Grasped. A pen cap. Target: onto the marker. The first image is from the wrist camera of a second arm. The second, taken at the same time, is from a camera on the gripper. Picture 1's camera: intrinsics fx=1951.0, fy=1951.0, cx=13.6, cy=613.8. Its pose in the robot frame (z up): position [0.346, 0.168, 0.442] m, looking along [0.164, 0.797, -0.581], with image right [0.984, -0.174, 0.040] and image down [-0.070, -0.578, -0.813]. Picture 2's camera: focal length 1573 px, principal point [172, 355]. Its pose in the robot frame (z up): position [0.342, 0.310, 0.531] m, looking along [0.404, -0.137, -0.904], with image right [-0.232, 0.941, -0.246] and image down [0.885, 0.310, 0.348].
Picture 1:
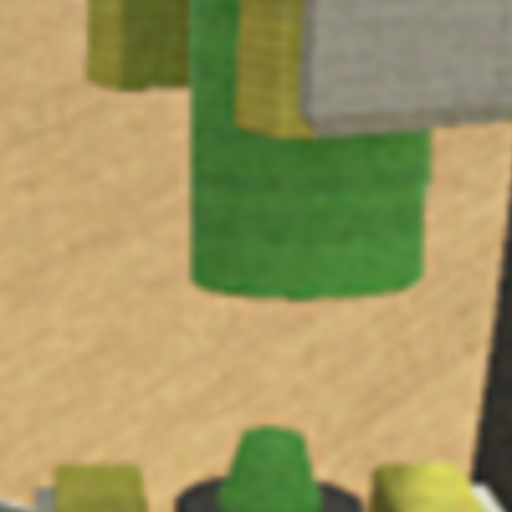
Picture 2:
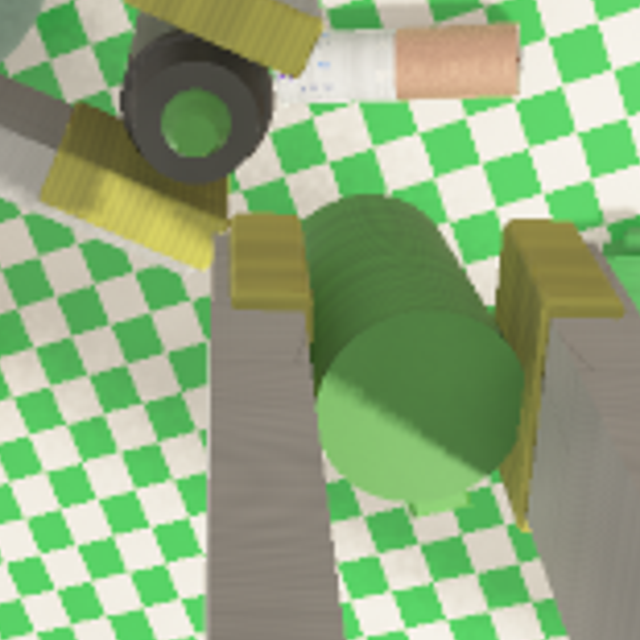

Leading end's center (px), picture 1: [305, 281]
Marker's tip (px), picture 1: [273, 435]
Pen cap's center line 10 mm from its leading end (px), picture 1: [307, 154]
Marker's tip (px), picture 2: [195, 137]
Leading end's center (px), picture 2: [363, 277]
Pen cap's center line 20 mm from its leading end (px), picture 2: [397, 355]
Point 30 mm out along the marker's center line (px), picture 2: [190, 233]
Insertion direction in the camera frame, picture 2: [0.03, -0.41, 0.91]
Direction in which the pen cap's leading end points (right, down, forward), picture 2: [-0.05, -0.41, 0.91]
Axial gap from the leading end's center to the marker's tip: 6.0 mm
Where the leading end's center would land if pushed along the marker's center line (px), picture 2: [358, 256]
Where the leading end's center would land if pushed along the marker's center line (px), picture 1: [301, 355]

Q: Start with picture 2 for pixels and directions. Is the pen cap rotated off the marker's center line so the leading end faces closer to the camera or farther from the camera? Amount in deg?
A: 1 deg closer

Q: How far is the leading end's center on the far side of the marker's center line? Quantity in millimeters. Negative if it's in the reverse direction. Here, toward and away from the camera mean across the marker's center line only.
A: +15.4

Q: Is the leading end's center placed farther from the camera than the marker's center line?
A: Yes

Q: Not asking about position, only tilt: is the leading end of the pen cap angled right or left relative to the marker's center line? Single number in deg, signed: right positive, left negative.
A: -4

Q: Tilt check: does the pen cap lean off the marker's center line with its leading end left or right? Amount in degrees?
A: 4 deg left

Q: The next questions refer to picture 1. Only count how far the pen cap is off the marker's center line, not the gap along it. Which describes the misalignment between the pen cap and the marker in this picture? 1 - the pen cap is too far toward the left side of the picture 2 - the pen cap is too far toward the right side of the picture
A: 2
